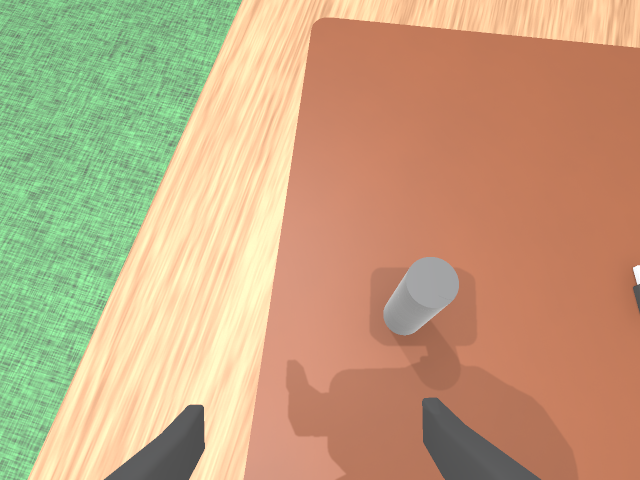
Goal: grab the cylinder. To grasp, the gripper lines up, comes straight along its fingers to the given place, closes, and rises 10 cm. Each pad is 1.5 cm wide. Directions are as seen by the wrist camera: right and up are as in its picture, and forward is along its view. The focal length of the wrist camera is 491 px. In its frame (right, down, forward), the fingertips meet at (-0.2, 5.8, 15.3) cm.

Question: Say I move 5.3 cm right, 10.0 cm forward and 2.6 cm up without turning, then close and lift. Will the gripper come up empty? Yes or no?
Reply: No

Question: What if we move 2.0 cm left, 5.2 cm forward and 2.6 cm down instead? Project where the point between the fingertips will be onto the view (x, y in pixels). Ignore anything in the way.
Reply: (267, 439)

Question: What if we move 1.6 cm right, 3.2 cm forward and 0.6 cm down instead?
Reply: (357, 408)
